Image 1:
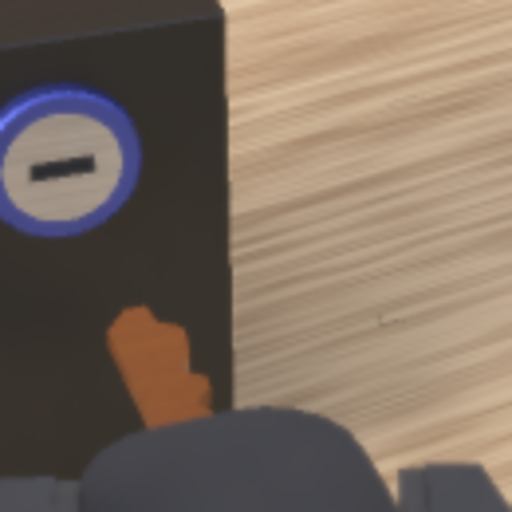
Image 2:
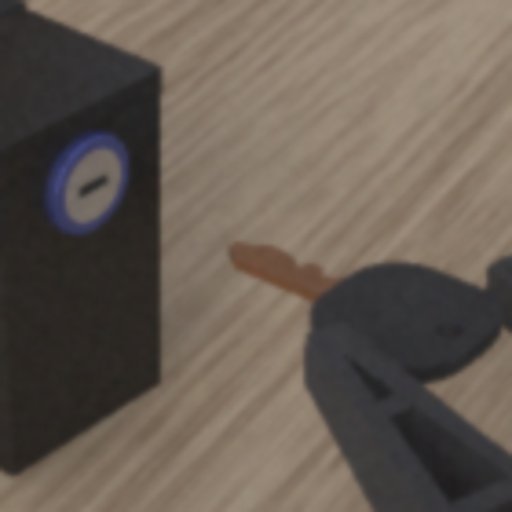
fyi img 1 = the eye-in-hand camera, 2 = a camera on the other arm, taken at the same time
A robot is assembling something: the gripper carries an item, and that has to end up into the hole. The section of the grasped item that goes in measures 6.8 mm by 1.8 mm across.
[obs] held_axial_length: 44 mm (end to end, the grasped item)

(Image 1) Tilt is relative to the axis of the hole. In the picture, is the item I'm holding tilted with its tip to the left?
Yes
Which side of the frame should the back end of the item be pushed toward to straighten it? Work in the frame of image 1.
Left
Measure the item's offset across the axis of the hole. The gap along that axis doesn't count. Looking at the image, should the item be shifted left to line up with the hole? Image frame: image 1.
Yes
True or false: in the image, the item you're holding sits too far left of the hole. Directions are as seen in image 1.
False
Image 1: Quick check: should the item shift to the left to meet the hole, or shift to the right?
It should shift to the left.
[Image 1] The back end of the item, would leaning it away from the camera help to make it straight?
Yes
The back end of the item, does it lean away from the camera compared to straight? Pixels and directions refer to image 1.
No
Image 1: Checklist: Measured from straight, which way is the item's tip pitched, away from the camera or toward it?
The tip is pitched 2° away from the camera.
